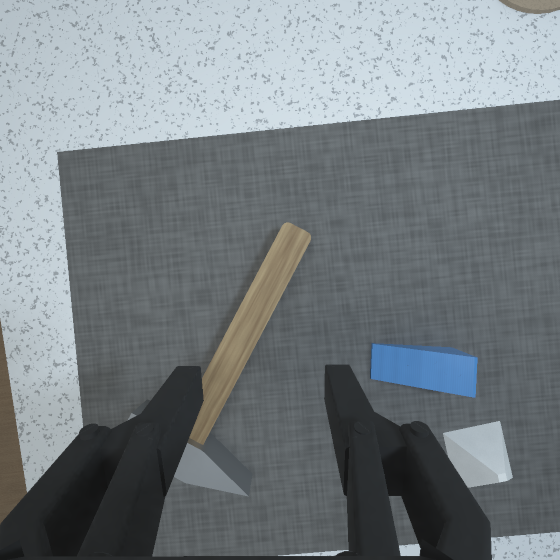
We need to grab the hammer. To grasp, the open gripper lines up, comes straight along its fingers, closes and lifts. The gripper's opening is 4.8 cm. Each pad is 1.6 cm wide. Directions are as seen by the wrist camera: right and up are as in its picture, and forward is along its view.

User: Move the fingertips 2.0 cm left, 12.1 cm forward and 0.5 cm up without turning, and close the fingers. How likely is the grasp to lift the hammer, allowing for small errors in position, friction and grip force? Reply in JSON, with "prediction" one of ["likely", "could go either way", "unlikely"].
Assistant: {"prediction": "unlikely"}
